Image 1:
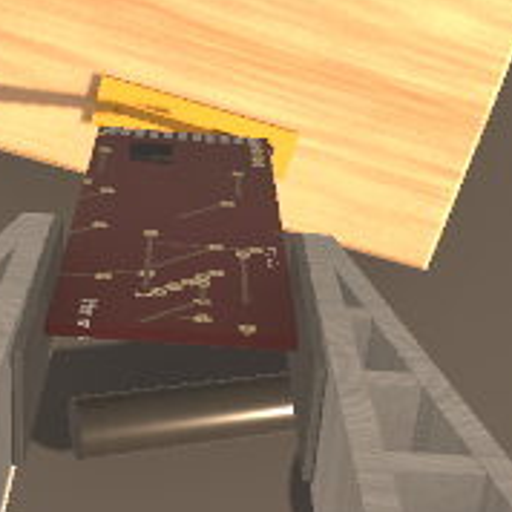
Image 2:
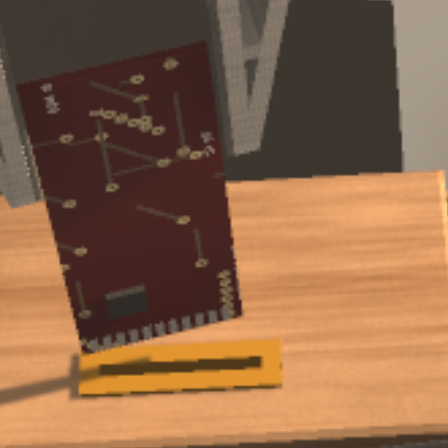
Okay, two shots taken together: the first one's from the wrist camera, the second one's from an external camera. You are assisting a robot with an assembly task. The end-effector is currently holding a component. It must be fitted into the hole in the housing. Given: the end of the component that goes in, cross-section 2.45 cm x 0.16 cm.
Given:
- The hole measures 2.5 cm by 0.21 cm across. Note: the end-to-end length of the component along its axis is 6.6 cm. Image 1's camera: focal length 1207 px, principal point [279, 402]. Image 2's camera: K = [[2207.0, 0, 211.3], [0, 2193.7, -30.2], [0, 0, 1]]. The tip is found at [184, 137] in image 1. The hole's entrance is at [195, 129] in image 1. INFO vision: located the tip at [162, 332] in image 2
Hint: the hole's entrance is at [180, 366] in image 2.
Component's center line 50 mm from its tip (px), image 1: [176, 271]
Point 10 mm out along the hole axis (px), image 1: [194, 149]
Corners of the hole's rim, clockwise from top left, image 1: [116, 99], [275, 146], [271, 159], [113, 112]
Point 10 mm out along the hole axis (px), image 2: [174, 333]
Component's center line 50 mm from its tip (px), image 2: [126, 140]
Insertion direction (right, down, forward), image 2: [0.08, 0.63, 0.77]
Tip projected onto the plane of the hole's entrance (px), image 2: [167, 361]
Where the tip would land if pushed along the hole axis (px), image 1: [185, 119]

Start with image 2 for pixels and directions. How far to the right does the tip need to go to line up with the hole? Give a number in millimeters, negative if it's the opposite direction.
1.7

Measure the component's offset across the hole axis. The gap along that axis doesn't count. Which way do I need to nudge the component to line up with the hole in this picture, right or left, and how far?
Right, 1.7 mm

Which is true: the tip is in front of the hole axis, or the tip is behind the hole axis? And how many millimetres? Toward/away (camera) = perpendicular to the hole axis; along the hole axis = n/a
Behind, 1.3 mm

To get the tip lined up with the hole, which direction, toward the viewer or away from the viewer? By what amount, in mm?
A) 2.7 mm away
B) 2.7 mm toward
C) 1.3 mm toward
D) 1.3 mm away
C

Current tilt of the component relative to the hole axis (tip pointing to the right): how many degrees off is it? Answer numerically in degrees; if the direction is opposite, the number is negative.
0.1

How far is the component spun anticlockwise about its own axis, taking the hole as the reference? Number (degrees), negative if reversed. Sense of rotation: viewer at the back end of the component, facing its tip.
12.3

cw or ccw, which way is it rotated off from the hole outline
ccw

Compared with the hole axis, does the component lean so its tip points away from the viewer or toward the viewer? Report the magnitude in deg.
Toward, 0.3°
